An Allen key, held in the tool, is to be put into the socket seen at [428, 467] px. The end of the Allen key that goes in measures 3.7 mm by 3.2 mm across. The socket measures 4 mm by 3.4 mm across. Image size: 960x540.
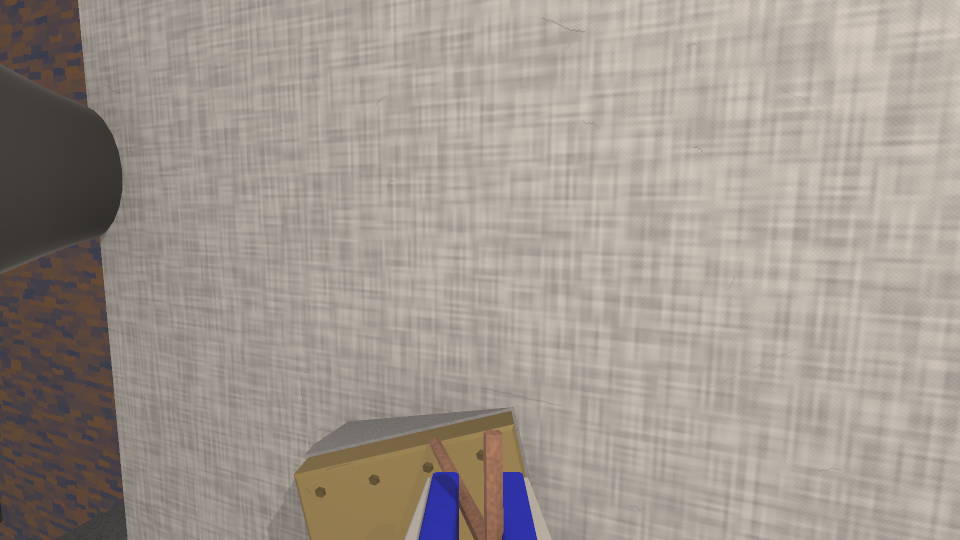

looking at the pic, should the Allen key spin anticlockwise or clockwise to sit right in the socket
anticlockwise
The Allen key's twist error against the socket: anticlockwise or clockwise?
The twist error is clockwise.
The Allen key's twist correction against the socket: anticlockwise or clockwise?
The twist correction is anticlockwise.
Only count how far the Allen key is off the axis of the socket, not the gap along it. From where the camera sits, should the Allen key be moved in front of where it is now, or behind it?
behind
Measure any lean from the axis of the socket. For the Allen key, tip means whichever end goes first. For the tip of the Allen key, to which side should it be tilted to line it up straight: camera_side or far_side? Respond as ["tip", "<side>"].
["tip", "camera_side"]
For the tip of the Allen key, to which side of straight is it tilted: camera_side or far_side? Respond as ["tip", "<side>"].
["tip", "far_side"]
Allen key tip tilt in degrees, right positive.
-13.4
